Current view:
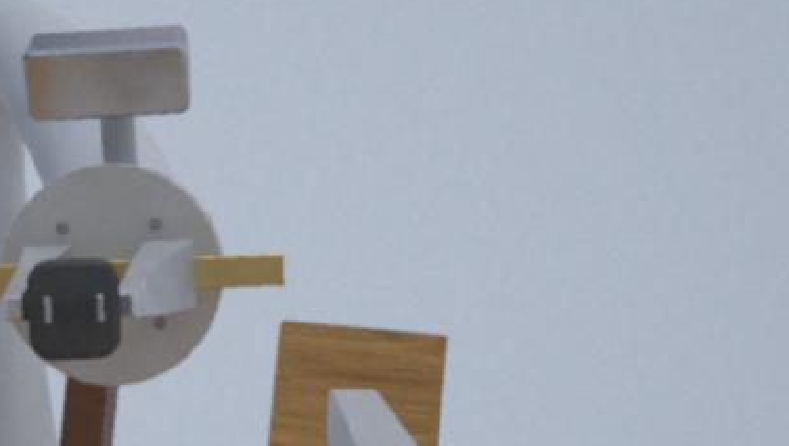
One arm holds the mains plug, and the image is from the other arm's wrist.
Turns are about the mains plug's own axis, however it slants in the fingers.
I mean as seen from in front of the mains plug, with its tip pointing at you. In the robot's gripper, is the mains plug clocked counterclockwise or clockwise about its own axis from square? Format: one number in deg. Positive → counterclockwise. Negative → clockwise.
0
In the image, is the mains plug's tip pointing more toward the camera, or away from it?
Toward
